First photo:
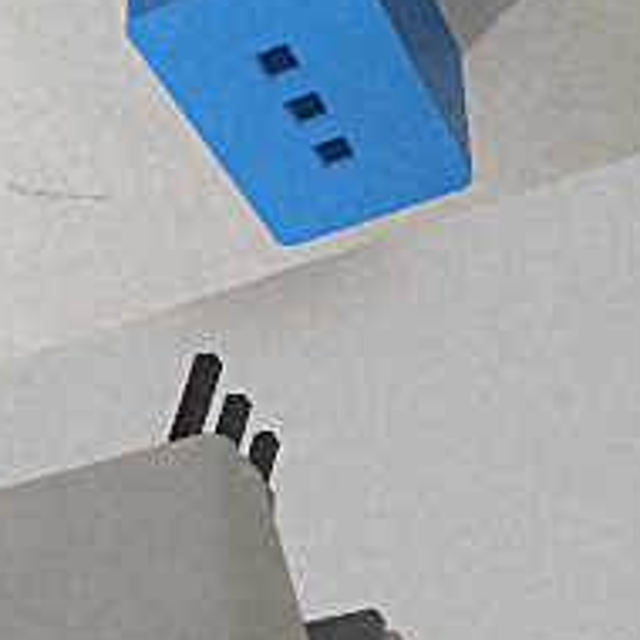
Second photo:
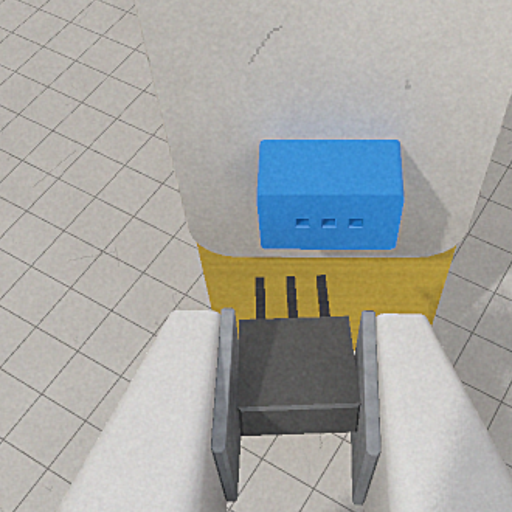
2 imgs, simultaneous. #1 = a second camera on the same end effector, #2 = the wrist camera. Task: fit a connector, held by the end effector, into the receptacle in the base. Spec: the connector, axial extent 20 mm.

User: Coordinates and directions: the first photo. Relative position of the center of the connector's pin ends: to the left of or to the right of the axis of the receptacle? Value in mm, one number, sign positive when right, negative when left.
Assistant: -3.7

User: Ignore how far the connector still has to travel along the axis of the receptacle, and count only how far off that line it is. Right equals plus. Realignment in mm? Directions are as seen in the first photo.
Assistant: 3.7 mm

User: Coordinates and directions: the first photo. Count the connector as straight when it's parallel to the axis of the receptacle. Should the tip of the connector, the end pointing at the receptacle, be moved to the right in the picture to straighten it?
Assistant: No

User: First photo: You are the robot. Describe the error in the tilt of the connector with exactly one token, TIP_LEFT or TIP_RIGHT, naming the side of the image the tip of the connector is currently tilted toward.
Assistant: TIP_RIGHT

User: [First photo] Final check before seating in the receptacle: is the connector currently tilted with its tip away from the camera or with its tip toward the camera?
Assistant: It is tilted with its tip 3° toward the camera.

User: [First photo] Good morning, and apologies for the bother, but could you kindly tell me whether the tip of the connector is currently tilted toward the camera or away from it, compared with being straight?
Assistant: Toward

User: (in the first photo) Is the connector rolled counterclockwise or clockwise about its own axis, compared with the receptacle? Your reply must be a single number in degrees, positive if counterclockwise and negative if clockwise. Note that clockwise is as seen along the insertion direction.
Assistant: -1

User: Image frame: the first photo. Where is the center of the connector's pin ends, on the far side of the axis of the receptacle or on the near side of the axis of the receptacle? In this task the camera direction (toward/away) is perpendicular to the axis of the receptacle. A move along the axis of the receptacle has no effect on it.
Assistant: far side

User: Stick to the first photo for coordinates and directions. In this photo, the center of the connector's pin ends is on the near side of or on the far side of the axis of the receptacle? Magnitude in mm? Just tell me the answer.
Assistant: far side, 6.9 mm
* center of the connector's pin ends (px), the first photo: (239, 399)
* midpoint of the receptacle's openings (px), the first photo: (308, 109)
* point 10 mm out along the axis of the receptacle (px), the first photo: (313, 264)
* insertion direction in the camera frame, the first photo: [0.03, -0.88, 0.47]
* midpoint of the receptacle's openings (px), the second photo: (329, 223)
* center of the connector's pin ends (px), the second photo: (290, 279)
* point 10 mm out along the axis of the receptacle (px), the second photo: (329, 287)
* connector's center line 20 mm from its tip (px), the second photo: (299, 418)
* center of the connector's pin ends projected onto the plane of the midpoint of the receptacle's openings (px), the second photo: (292, 191)
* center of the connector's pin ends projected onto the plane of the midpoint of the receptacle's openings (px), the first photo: (239, 204)
